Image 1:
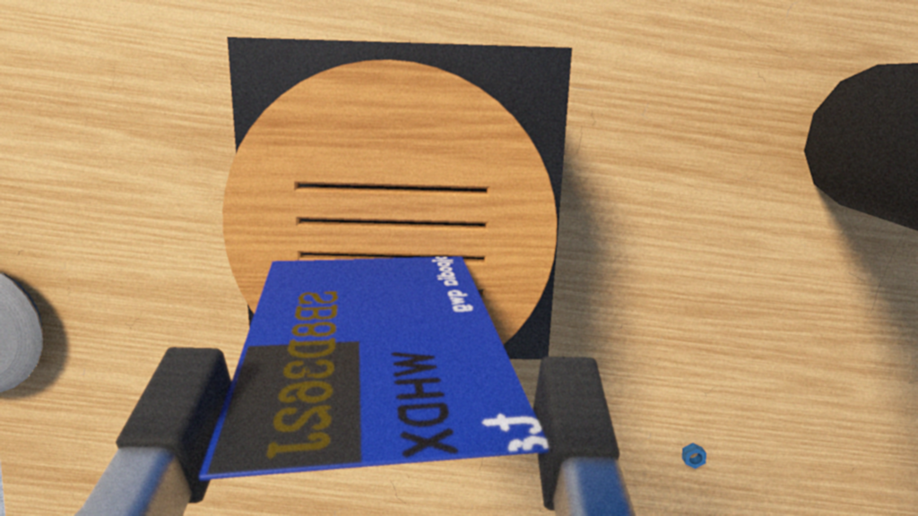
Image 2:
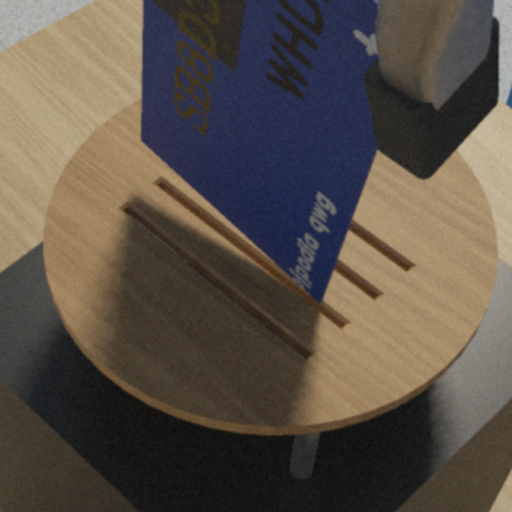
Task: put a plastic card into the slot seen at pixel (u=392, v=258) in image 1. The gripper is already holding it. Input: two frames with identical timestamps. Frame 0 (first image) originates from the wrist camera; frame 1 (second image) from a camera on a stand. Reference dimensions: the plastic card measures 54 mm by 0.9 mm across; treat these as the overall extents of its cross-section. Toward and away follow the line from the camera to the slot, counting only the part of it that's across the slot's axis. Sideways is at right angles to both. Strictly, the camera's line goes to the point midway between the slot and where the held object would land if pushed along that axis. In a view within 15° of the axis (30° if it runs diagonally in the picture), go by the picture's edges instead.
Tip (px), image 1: (369, 259)
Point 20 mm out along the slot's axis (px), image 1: (385, 279)
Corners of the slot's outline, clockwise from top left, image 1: (302, 253), (482, 257), (482, 262), (302, 258)
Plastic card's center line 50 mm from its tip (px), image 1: (375, 347)
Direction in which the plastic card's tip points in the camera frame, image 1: [-0.16, -0.37, 0.92]
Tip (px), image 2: (228, 219)
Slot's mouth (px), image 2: (247, 249)
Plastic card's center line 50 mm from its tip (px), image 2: (252, 75)
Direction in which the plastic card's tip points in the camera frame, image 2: [0.00, 0.36, 0.93]
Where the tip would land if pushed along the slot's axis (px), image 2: (228, 232)
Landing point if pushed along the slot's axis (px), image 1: (371, 255)
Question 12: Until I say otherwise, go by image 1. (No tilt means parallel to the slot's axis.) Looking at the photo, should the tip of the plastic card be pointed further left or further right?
It should be pointed further right.
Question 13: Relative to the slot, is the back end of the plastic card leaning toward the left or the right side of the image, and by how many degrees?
Toward the right side, 10 degrees
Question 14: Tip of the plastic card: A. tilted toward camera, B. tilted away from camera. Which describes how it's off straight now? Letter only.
A
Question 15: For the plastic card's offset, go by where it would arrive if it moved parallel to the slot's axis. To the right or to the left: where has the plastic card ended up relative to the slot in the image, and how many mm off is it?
To the left, 6.0 mm
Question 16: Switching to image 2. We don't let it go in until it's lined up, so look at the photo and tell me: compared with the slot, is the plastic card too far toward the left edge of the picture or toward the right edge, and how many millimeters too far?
Toward the left edge, 4.3 mm
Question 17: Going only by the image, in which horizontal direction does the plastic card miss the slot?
Leftward
